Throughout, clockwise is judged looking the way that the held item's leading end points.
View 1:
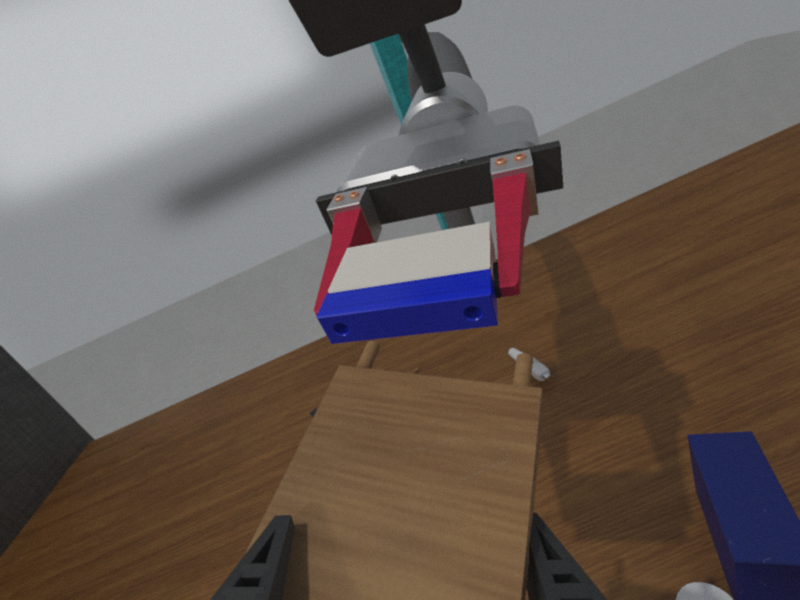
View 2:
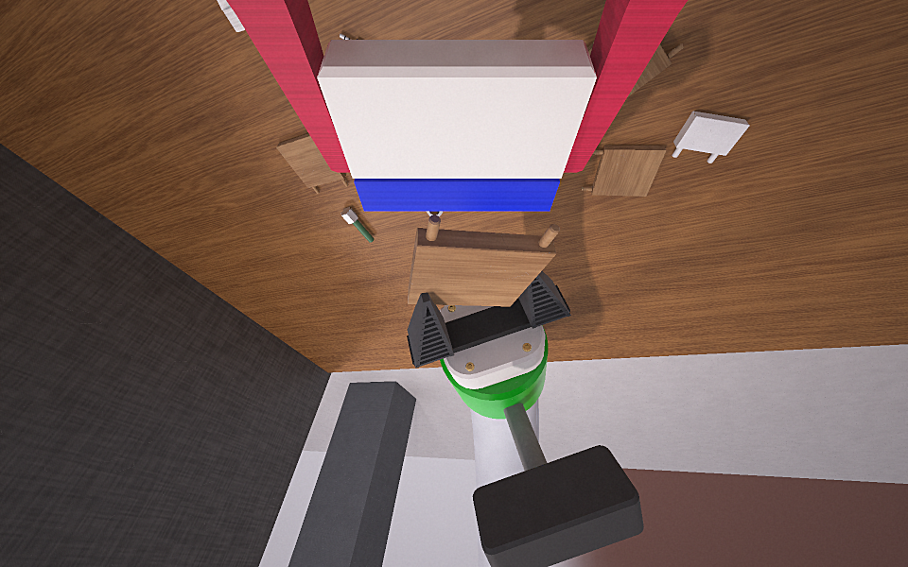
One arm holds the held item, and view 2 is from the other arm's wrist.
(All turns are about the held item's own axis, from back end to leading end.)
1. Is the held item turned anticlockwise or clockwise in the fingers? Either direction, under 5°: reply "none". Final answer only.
anticlockwise
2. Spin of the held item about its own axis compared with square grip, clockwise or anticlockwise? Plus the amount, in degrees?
15° anticlockwise
